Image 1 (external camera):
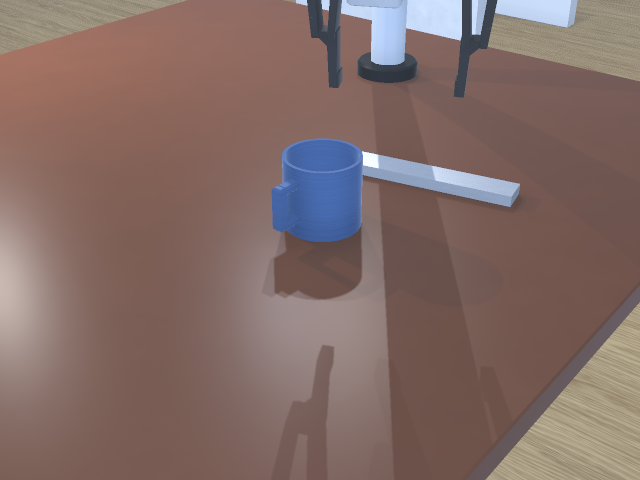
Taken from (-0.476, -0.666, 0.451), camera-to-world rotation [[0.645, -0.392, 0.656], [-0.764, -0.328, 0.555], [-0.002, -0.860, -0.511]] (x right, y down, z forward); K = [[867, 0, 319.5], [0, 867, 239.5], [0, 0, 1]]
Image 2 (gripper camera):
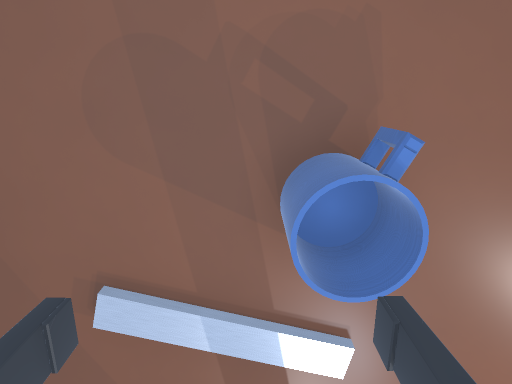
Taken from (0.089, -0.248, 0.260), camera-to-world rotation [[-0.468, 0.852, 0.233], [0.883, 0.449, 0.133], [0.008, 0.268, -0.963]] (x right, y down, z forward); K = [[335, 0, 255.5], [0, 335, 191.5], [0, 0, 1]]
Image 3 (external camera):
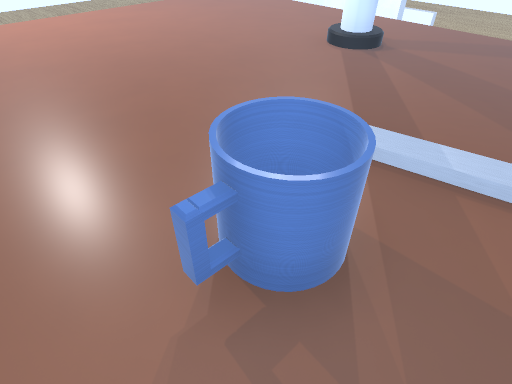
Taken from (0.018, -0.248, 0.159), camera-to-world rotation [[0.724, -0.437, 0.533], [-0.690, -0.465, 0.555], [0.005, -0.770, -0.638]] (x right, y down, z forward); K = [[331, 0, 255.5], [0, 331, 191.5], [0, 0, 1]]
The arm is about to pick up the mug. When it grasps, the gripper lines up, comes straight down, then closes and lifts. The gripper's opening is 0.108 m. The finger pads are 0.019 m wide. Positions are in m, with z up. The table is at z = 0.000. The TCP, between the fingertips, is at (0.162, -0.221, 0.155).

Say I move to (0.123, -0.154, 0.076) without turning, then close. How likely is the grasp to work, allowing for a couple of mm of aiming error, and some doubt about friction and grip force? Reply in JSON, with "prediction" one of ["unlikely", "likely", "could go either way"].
{"prediction": "could go either way"}

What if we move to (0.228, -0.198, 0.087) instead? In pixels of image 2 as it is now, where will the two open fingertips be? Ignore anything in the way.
(132, 345) and (308, 344)

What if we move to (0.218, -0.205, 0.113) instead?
(108, 362) and (313, 361)
